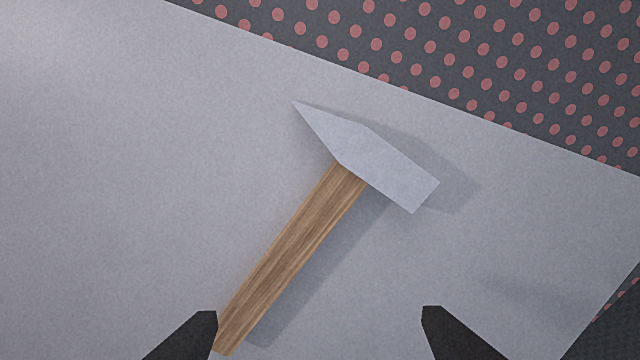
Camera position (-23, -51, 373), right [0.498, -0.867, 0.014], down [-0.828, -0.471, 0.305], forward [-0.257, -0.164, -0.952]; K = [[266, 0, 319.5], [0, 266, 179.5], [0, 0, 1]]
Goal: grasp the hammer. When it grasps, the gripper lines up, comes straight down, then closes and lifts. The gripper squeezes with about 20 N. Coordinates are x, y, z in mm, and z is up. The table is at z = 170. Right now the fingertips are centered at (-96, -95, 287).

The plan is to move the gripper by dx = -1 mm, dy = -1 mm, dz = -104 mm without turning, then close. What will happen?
It swings in the fingers, since they grip too far from its center of mass.

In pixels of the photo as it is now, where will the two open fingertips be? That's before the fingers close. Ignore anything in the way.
(265, 213) and (371, 210)

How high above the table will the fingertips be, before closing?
13 mm
